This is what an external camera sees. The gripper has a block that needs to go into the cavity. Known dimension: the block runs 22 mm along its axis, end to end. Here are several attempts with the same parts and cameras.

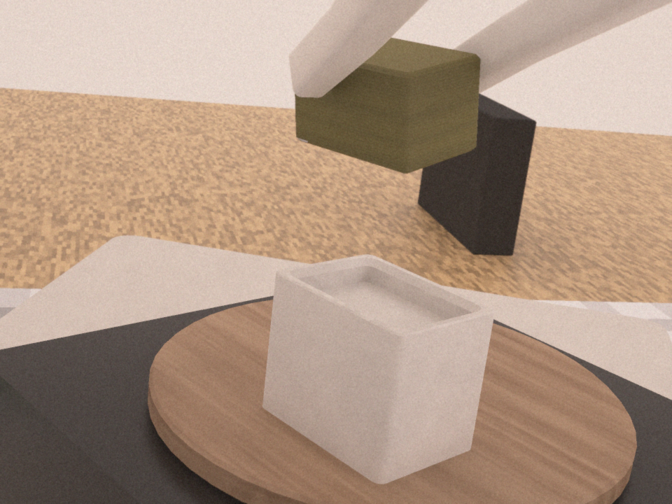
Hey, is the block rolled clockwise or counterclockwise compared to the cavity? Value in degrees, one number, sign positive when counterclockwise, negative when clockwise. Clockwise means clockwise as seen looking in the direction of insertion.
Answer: +3
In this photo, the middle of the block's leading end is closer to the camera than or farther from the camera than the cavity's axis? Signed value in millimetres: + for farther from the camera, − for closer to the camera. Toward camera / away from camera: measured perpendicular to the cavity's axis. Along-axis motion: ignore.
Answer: +5.7

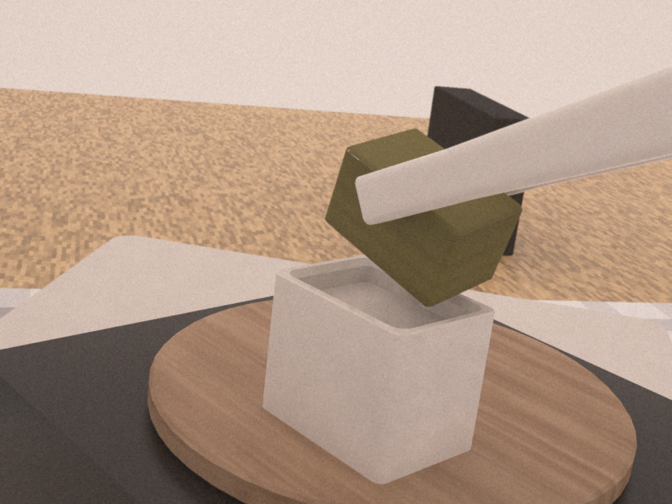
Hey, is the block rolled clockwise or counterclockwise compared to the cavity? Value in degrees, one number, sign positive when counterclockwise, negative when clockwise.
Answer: +5
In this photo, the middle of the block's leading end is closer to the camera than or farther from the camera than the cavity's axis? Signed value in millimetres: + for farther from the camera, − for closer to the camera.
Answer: +5.5

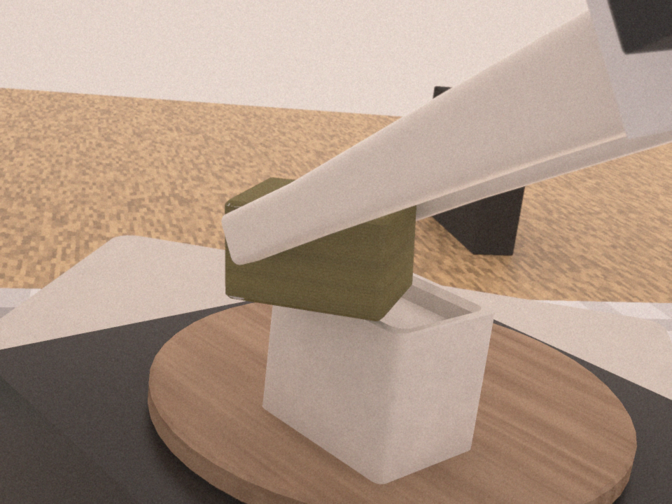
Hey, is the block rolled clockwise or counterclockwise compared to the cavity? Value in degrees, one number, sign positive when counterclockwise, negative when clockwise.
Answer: +29
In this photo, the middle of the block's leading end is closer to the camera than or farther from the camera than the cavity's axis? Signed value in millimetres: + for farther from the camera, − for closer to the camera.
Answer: -15.3

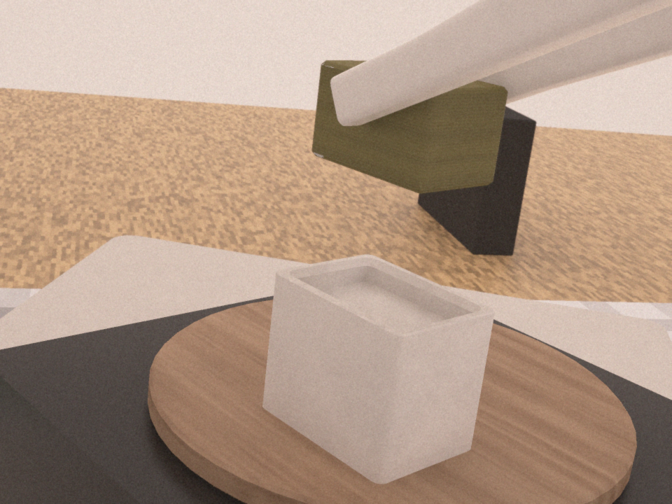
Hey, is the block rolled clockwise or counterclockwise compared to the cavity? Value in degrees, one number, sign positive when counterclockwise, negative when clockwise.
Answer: 0
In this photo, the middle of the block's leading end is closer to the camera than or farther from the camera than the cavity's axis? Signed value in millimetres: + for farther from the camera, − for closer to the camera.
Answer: 0.0
